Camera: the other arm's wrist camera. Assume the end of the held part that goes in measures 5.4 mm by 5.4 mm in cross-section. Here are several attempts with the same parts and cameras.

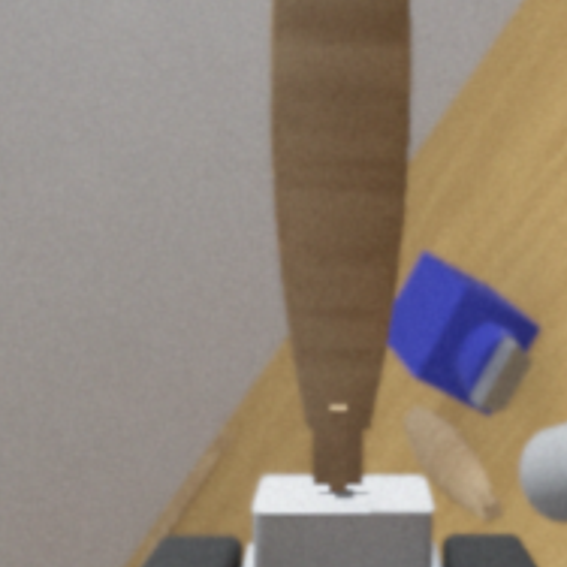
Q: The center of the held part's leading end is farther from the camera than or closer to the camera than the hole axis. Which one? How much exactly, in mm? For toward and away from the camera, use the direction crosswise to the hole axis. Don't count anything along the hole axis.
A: 7 mm closer
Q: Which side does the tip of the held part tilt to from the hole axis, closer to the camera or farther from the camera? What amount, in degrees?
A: 10.6° farther
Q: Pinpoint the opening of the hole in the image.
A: (344, 493)
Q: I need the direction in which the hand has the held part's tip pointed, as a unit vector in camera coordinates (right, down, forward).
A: [-0.06, 0.95, 0.31]

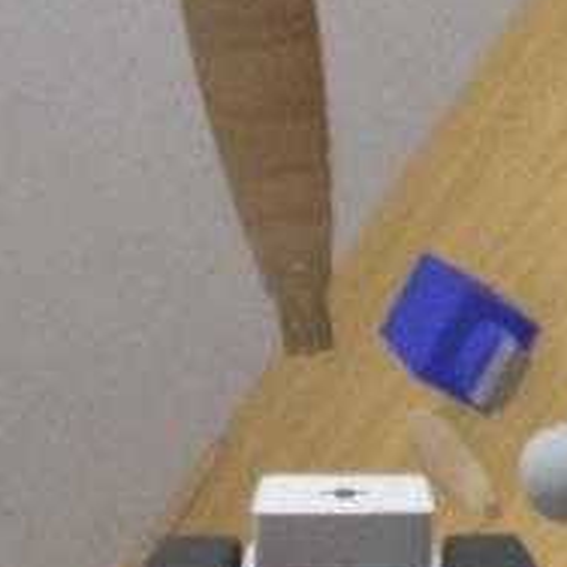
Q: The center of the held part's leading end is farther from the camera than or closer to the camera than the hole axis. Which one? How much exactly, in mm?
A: 4 mm closer
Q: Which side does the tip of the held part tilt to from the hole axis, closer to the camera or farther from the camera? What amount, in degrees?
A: 0.5° farther
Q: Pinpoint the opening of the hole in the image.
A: (344, 493)
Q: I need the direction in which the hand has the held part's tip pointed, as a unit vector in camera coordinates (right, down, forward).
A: [0.14, 0.98, 0.17]

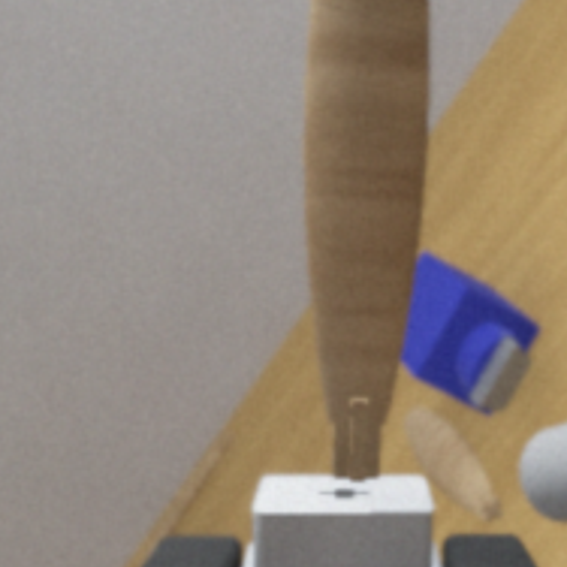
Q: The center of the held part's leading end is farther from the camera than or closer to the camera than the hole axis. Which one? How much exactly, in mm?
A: 3 mm farther
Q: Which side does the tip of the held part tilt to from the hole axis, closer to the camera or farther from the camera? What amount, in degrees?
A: 1.3° farther
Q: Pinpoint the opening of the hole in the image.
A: (344, 493)
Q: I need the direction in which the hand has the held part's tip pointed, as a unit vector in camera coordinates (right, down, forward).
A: [-0.05, 0.99, 0.15]
